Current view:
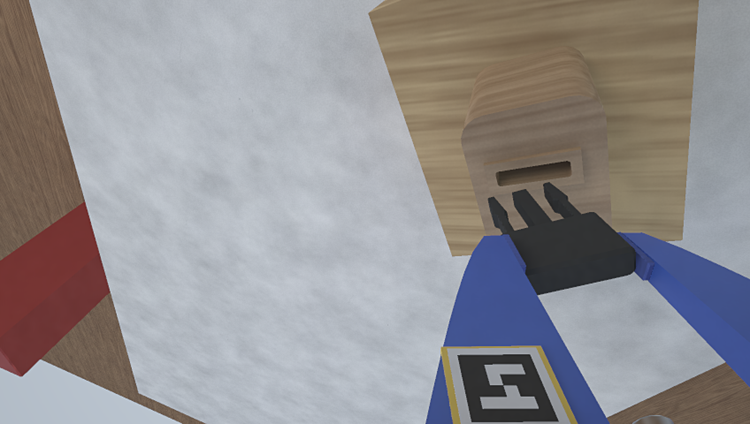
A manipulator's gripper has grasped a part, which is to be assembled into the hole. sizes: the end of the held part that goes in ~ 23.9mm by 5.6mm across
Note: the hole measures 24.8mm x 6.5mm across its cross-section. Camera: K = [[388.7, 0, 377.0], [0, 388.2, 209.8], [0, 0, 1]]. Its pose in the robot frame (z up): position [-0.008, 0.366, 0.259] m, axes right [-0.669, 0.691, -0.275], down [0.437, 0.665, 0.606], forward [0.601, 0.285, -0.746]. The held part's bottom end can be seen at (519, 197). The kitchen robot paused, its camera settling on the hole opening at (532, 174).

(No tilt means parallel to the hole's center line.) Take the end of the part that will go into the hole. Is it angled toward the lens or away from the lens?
Away from the lens

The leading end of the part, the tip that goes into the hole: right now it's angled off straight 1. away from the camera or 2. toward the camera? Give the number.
1

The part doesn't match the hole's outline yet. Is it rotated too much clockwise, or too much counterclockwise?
It's rotated too much clockwise.

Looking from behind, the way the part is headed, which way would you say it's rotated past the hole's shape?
Clockwise.

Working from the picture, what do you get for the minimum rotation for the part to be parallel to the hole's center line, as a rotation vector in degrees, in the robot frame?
[2, 19, 0]

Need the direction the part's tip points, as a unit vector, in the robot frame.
[0.33, -0.03, -0.94]

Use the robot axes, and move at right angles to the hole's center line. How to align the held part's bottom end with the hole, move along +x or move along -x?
-x

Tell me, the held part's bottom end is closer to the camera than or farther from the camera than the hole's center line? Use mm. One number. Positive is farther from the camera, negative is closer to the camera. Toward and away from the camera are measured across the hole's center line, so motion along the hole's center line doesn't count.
+4

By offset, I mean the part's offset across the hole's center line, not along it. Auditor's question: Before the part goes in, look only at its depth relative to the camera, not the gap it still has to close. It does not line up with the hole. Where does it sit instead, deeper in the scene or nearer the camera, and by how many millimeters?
Deeper in the scene, 4 mm

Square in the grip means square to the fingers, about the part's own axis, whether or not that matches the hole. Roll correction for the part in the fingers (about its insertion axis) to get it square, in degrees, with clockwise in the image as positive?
15°

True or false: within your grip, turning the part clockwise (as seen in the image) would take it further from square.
False

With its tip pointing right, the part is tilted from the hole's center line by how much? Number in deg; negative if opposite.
-17

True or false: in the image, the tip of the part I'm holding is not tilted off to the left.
False

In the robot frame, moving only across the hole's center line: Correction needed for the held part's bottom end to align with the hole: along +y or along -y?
-y
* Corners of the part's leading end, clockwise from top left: (487, 198), (549, 181), (551, 196), (490, 211)
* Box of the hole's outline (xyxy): [494, 160, 572, 186]
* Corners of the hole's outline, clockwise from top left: (494, 172), (570, 160), (572, 176), (498, 186)
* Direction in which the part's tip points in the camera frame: [0.02, -0.44, 0.90]
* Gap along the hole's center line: 8 mm
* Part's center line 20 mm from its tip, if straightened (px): (519, 234)
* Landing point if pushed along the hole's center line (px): (519, 184)
